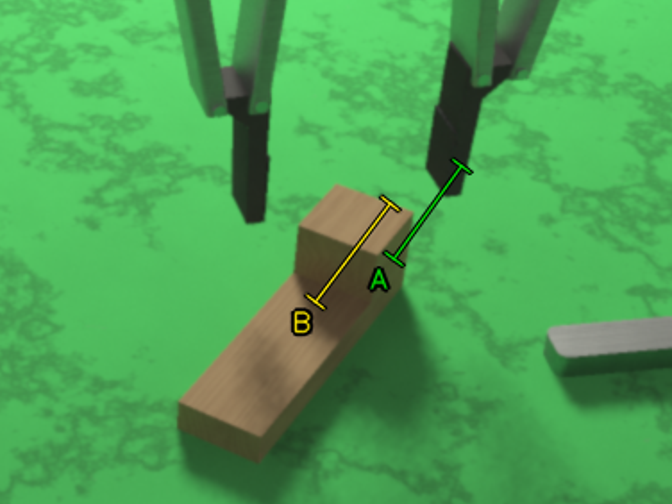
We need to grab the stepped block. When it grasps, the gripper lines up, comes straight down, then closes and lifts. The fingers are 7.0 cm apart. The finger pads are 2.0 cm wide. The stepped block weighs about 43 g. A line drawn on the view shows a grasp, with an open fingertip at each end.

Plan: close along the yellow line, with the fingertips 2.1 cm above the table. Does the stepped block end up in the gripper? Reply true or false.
true
